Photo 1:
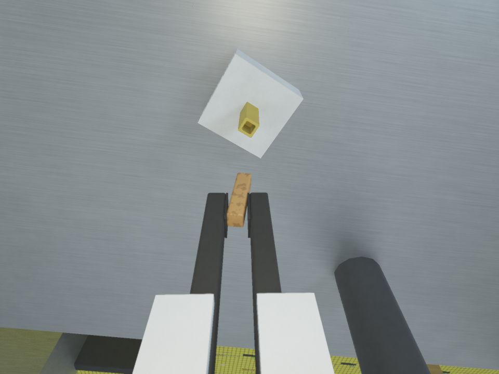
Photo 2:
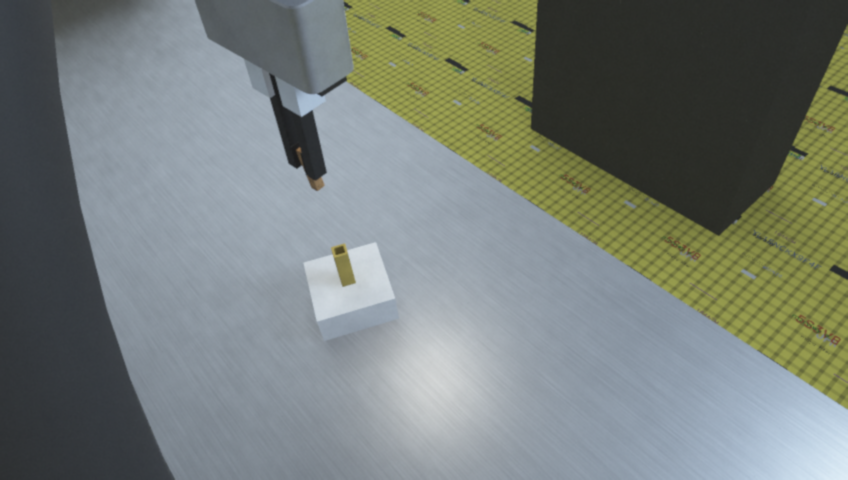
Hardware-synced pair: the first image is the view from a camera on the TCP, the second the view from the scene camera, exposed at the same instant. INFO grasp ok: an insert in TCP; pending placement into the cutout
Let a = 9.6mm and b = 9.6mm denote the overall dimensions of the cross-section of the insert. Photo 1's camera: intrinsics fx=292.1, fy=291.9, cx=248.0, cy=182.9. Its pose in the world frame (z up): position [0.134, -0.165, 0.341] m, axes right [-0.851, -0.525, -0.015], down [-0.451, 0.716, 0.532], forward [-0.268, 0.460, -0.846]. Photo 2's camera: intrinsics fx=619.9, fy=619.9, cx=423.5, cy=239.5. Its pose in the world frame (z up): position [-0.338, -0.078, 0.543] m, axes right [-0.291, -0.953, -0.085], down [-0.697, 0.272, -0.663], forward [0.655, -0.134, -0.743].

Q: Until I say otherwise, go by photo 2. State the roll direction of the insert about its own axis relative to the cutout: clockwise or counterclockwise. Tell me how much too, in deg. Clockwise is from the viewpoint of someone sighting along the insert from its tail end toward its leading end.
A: 31 deg counterclockwise
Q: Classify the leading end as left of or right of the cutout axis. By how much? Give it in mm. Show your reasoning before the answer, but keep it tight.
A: Leading end at (318, 186), cutout at (339, 250)
Gap along the axis ≈ 87.5 mm
Pushed straight in, it lands at (336, 250)
Its miss has a component of 2.5 px left
Scale that way ≈ 1.01 px/mm
Offset = 2.5 / 1.01 = 2.5 mm
So: 2.5 mm left
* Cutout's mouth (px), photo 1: (248, 127)
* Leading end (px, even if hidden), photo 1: (244, 178)
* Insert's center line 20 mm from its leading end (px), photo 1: (240, 196)
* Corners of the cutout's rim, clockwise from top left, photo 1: (246, 120), (256, 126), (250, 134), (241, 129)
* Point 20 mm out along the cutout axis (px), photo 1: (248, 136)
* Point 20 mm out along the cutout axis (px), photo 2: (335, 236)
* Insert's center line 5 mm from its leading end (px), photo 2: (316, 182)
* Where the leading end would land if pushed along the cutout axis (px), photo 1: (246, 129)
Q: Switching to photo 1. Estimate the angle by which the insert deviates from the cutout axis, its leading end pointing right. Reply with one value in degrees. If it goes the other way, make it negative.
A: 5
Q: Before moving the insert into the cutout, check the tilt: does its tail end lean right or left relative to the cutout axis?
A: Left
